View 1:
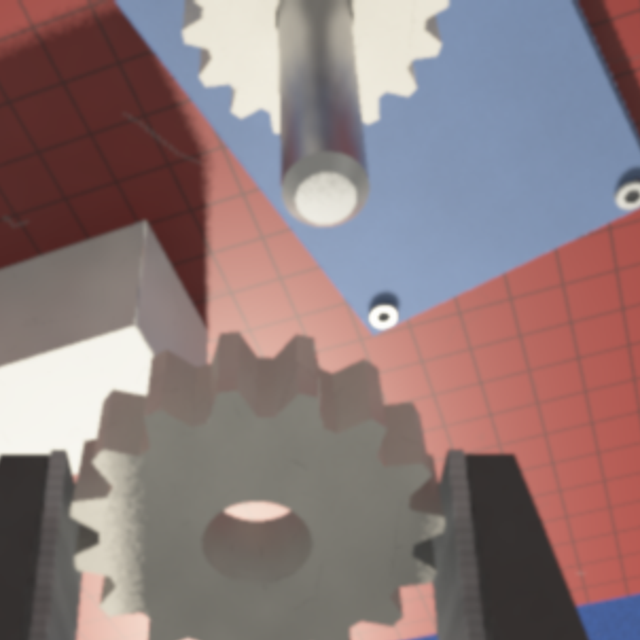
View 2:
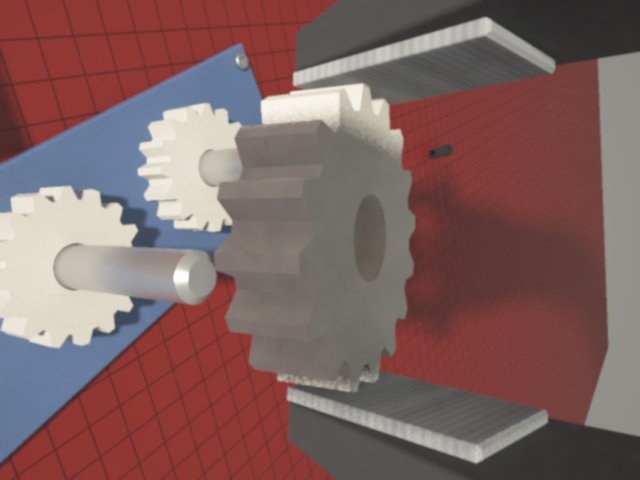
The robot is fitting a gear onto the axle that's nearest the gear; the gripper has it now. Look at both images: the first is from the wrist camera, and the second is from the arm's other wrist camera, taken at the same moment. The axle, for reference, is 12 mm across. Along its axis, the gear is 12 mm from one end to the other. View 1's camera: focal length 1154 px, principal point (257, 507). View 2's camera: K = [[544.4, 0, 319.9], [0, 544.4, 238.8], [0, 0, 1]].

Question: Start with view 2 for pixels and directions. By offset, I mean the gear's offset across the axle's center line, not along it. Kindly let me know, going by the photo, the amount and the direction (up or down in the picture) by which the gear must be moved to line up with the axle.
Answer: Down, 8.4 mm
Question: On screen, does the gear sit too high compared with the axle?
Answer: Yes
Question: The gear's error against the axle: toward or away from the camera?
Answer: Toward
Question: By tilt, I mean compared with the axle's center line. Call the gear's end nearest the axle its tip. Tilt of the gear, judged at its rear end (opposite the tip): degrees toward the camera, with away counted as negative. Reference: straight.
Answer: -9°
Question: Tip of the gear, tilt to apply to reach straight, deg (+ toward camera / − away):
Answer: -9°
